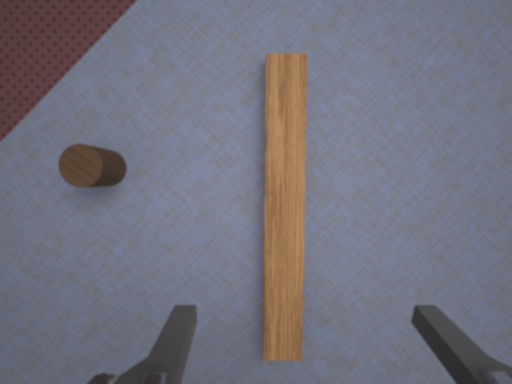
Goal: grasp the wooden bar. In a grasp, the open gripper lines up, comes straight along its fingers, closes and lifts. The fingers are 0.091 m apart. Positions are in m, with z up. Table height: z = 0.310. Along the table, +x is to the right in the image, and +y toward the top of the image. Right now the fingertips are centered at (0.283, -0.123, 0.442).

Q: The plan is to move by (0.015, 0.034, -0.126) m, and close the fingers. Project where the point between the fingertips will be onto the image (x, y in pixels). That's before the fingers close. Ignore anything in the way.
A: (294, 206)

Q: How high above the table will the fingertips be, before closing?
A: 0.006 m

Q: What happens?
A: It's held firmly, and lifts cleanly.

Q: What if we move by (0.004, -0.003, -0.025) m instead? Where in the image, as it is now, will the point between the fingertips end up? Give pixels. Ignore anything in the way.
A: (303, 295)

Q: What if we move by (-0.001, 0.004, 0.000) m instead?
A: (302, 305)

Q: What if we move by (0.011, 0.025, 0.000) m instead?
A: (332, 254)

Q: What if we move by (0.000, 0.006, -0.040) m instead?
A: (291, 268)

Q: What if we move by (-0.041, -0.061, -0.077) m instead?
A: (226, 345)

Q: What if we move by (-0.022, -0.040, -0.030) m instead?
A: (253, 359)
